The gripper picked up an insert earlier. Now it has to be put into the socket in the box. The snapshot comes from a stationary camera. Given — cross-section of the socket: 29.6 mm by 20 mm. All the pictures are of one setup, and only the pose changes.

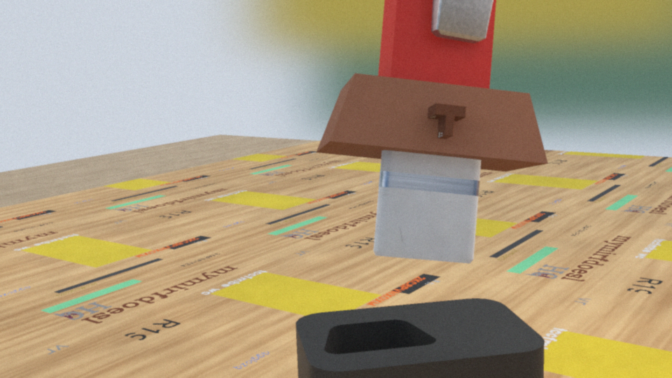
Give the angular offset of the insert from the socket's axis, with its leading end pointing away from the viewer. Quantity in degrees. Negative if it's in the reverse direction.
-14.9
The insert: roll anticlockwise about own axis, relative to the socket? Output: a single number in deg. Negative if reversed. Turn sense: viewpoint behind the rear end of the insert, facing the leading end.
-2.6
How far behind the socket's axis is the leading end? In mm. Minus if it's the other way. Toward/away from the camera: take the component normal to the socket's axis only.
2.8
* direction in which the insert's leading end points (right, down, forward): [-0.09, 0.99, -0.06]

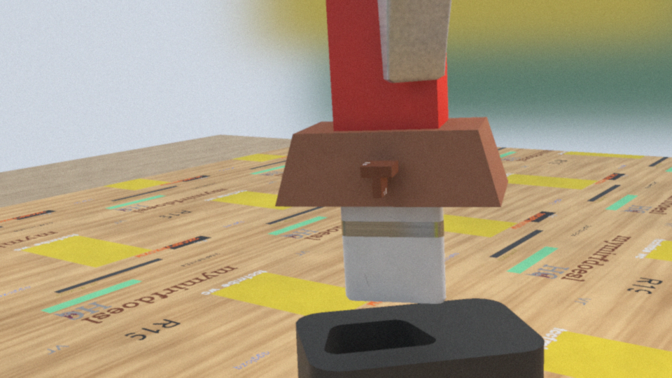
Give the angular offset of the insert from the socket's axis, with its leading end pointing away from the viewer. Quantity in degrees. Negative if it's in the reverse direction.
0.4
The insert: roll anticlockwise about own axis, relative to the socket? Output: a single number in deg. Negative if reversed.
-25.4
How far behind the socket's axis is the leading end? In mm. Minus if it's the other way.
2.1
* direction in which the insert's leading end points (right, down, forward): [0.06, 0.98, 0.20]

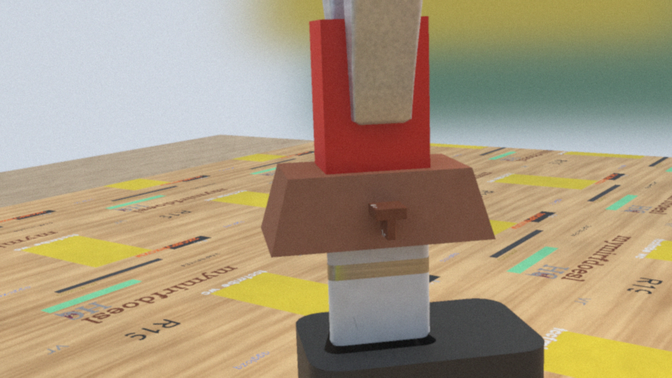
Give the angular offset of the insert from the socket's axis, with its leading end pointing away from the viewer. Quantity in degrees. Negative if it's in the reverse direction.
0.0
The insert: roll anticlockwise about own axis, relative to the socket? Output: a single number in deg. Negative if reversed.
0.0
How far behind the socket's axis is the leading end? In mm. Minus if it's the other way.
0.0
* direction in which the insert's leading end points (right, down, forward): [0.03, 0.98, 0.19]

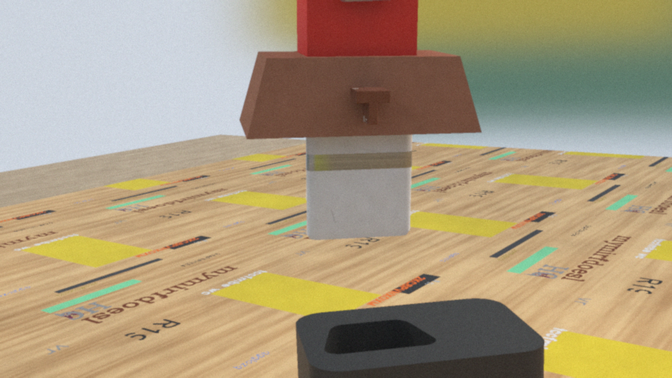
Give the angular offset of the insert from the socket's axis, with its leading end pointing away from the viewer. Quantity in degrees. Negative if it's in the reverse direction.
2.3
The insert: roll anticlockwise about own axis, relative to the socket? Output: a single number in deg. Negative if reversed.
0.0
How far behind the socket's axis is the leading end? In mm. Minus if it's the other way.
-1.4
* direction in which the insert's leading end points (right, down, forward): [0.00, 0.97, 0.23]

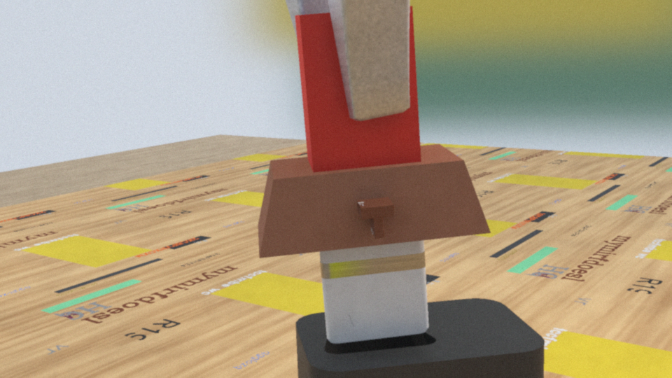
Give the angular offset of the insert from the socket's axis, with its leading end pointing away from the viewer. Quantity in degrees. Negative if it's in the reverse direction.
1.8
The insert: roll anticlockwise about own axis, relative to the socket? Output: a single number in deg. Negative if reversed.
-3.9
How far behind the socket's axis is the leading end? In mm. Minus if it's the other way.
-2.2
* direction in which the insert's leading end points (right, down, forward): [0.08, 0.97, 0.22]

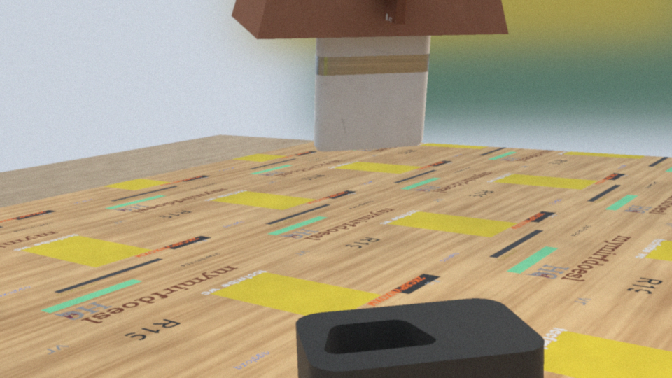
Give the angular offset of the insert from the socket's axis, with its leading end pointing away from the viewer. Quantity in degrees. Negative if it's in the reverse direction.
9.8
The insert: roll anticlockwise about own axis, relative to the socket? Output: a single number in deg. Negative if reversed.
6.7
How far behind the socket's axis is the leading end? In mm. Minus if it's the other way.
-12.7
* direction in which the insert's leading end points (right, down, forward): [-0.03, 0.93, 0.36]

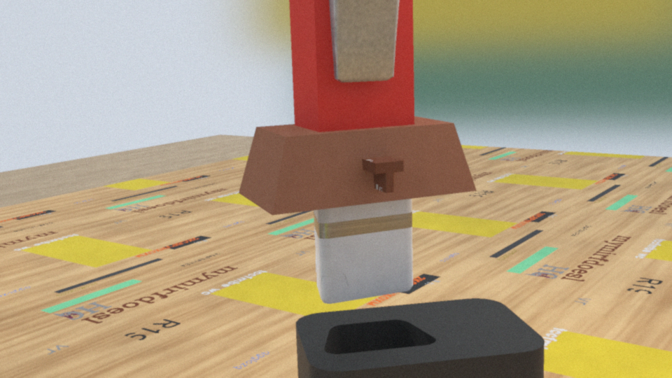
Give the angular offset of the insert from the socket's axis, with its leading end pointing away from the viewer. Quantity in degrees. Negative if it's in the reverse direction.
0.0
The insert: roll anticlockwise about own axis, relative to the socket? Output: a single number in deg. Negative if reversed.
11.9
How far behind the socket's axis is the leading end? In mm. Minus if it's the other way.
5.8
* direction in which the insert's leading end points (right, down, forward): [0.03, 0.98, 0.19]
